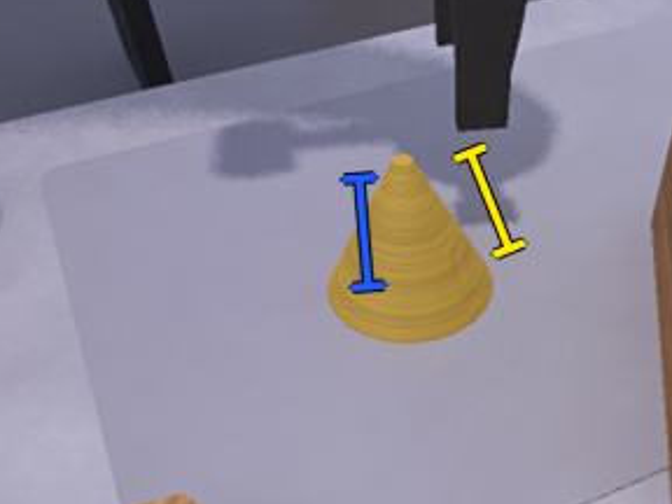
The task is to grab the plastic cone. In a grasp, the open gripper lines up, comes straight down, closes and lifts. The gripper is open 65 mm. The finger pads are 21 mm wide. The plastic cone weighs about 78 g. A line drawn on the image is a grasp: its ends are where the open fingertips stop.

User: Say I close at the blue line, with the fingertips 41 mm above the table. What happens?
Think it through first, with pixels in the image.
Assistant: Open fingertips: [359, 178] and [368, 286]
Way in: clear.
The fingers overlap it by 12 mm from their tips.
They only catch its edge, so the first finger pushes it aside.
Answer: A finger catches its edge, and pushes it aside.
